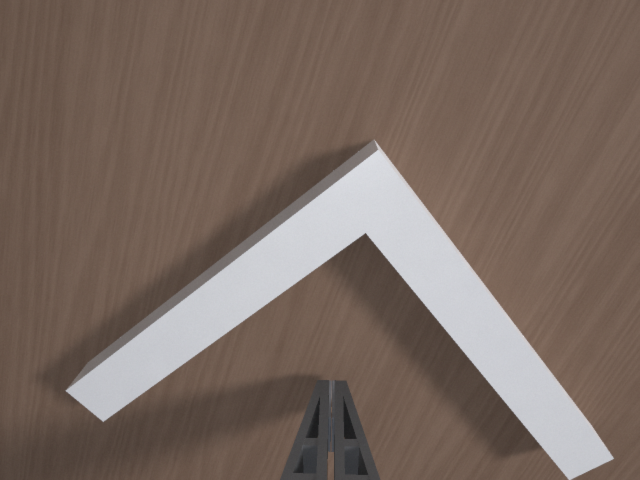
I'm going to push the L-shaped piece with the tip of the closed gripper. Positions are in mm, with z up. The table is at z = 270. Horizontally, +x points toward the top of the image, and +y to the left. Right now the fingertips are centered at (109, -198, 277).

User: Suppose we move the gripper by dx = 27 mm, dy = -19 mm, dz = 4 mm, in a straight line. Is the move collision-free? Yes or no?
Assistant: Yes

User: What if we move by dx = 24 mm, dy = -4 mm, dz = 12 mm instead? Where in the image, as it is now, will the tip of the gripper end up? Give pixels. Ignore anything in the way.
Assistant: (344, 359)

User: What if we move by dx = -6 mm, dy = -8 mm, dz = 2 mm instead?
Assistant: (355, 415)
